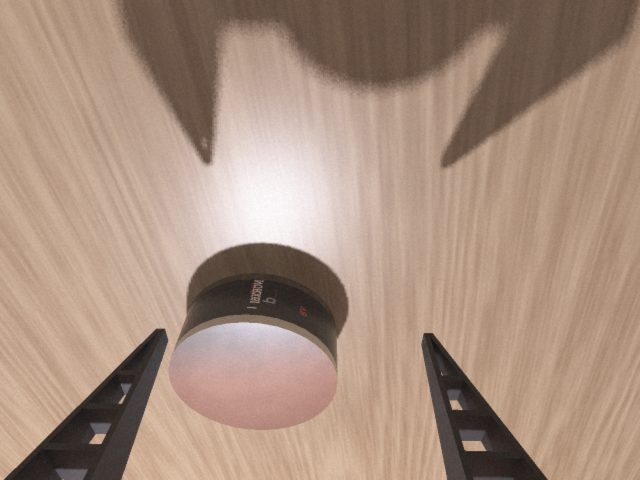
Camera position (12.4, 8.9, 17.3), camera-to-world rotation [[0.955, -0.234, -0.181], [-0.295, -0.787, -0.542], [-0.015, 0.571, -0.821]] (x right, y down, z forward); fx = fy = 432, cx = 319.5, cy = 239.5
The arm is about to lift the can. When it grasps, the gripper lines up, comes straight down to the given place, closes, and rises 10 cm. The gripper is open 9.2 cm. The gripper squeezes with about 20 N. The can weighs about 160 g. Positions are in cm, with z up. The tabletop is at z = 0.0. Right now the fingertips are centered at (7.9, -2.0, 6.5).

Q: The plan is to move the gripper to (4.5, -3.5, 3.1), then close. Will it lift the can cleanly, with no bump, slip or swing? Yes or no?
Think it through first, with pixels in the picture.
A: Open fingertips: (139, 315) and (340, 318)
Their height above the table: 3.1 cm
Way in: clear.
The fingers overlap it by 0.4 cm from their tips.
They only catch its edge, so the first finger pushes it aside.
Answer: No

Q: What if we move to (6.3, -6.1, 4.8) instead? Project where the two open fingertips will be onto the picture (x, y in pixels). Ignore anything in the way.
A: (190, 373) and (394, 377)

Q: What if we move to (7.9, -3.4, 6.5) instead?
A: (184, 359) and (428, 363)
